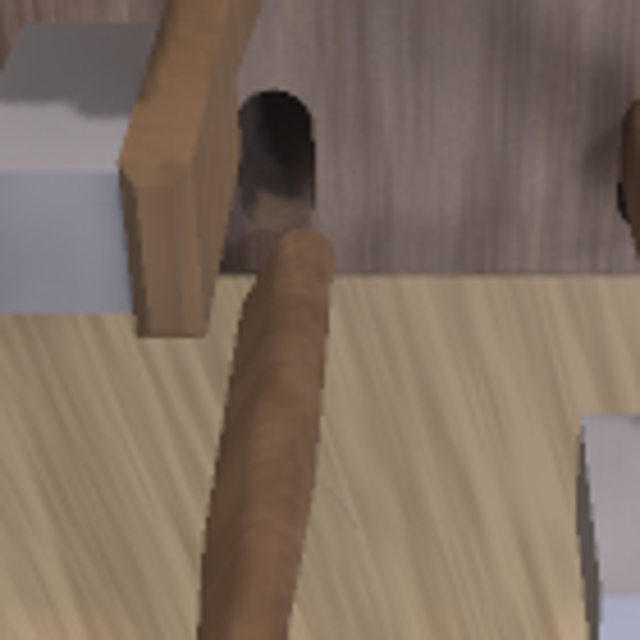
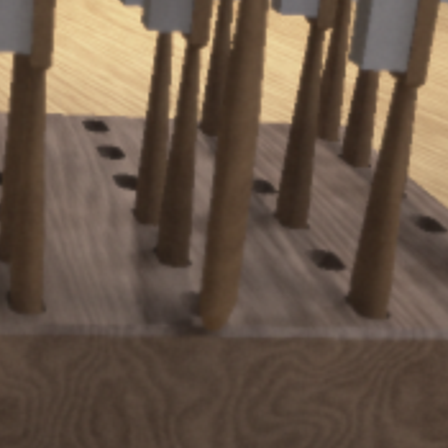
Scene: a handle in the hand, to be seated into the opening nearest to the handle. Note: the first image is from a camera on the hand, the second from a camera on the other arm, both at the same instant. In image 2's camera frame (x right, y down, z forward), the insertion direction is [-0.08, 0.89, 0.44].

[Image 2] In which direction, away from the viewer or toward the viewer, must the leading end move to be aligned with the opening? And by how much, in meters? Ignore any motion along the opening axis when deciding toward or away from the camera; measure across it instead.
0.0105 m away

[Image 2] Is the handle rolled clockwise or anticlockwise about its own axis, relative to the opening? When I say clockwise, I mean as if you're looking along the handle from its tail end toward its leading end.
Clockwise

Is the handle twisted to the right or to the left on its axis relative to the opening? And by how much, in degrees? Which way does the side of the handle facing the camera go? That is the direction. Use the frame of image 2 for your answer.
29 deg left
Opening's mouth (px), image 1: (276, 162)
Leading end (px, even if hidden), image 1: (289, 265)
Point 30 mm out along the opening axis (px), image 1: (252, 322)
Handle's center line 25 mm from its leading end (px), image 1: (272, 402)
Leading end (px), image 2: (215, 323)
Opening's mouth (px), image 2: (200, 304)
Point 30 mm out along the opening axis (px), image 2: (215, 163)
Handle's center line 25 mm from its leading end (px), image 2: (229, 203)
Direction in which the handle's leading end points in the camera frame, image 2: [-0.08, 0.89, 0.44]
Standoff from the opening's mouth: 0.0002 m
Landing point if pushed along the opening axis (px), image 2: (215, 324)
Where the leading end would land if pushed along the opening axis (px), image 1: (289, 264)
